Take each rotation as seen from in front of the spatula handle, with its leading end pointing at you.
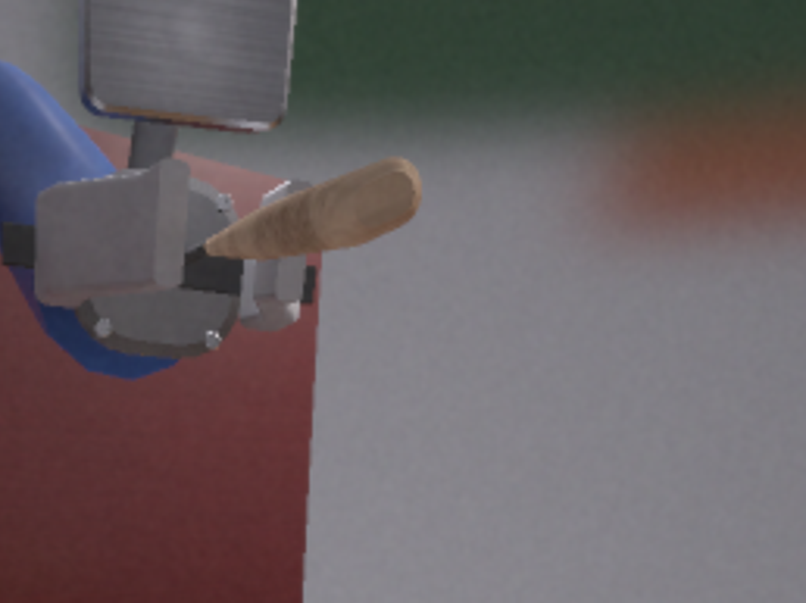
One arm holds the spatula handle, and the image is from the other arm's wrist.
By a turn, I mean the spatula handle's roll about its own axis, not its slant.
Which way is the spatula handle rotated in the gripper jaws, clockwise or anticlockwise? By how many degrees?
Anticlockwise, 29°
